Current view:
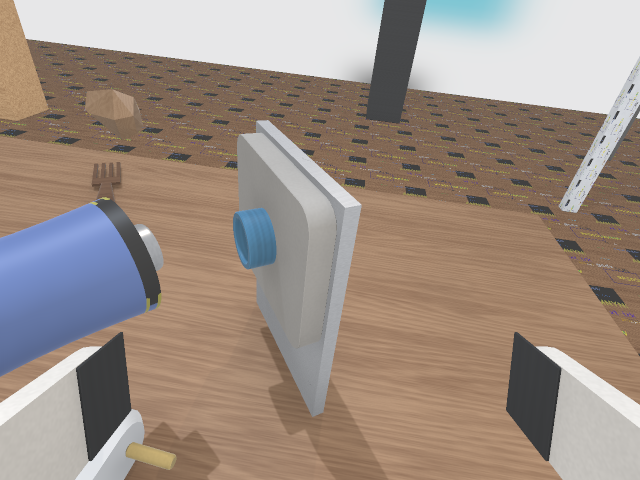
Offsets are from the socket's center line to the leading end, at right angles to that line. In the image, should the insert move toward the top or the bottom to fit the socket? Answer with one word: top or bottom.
bottom
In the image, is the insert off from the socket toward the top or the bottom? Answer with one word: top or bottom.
top
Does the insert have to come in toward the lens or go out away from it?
out
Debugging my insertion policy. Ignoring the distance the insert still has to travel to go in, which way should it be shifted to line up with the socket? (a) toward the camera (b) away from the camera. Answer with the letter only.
b
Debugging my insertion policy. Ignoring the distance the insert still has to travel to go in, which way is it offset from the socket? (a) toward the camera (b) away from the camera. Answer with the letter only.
a
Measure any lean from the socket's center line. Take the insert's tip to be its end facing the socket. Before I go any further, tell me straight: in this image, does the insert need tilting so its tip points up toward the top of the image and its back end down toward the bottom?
No
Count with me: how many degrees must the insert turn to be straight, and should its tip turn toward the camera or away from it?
18 degrees, toward the camera.
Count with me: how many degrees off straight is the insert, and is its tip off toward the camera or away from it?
18 degrees, away from the camera.
